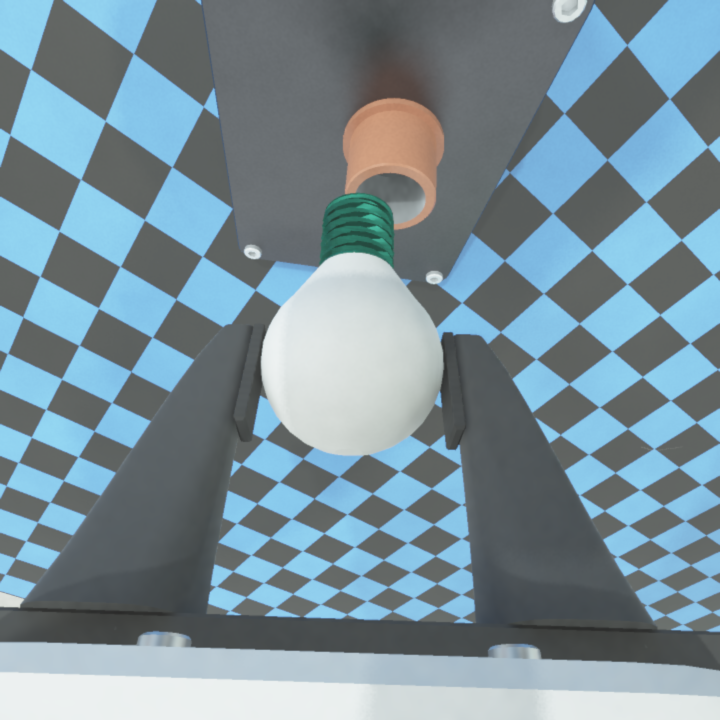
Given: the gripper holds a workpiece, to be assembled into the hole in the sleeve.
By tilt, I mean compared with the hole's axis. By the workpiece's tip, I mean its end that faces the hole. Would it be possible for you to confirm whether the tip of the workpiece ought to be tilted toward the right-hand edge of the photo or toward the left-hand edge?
It ought to be tilted toward the right-hand edge.

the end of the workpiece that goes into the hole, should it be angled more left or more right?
right

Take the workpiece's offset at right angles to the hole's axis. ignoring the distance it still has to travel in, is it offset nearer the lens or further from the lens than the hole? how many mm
nearer the lens, 5.2 mm

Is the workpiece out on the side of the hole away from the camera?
No

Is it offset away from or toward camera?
Toward

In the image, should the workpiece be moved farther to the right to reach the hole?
Yes
